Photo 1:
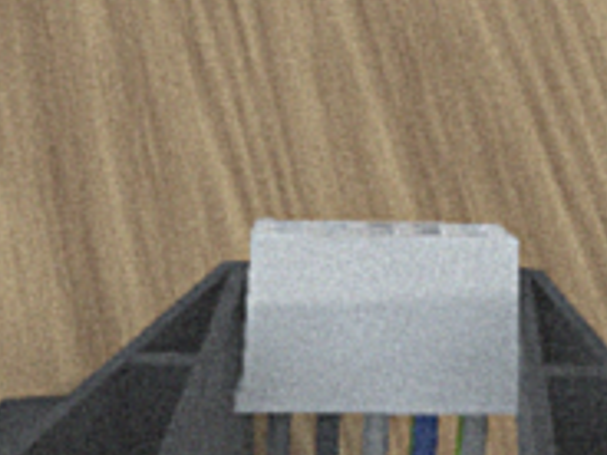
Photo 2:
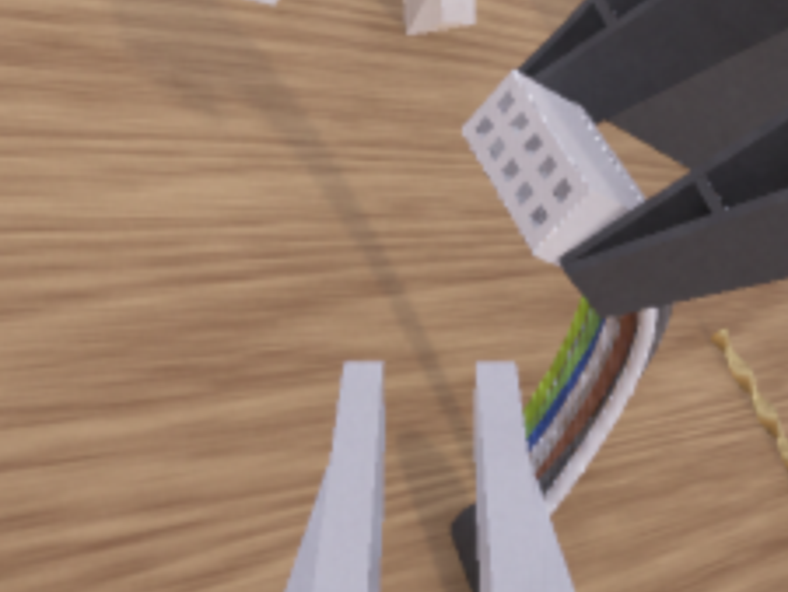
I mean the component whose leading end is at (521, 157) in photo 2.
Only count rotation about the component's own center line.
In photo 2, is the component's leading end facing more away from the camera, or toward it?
toward

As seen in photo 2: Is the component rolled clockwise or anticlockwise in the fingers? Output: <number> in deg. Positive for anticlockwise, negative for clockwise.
7

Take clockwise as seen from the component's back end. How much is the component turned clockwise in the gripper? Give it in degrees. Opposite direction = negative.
7

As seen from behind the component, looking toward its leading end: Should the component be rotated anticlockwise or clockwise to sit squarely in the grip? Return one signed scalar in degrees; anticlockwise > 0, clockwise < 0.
7

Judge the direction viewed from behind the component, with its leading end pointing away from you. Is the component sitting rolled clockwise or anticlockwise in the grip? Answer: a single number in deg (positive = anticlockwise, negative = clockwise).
-7
